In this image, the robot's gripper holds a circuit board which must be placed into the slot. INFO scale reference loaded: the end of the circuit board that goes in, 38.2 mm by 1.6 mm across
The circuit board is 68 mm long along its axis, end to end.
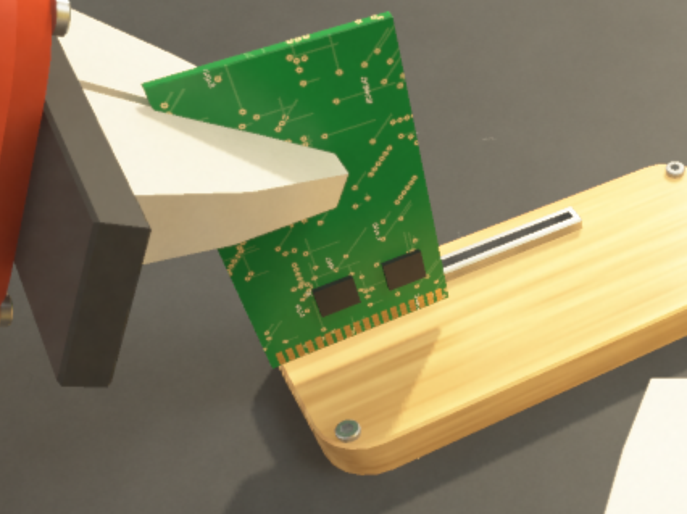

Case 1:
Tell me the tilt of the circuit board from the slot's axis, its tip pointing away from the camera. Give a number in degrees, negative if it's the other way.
3.3

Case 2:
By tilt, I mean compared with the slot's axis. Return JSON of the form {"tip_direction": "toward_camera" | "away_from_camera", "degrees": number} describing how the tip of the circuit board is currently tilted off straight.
{"tip_direction": "away_from_camera", "degrees": 3.3}

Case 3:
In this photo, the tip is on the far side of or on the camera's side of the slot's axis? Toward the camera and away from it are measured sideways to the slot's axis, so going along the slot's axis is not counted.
camera's side

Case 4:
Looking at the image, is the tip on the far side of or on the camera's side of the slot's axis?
camera's side

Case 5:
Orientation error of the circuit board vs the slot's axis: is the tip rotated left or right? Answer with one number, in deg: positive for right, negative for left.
-0.7

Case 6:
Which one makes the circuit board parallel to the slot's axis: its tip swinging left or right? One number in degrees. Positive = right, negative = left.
0.7
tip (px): [362, 329]
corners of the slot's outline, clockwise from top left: [410, 271], [568, 210], [574, 217], [415, 279]
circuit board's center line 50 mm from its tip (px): [301, 141]
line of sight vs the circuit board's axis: 40.3 degrees
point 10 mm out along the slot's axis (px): [489, 209]
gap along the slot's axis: 1.3 mm
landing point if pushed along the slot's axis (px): [363, 333]
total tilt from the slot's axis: 3.4 degrees
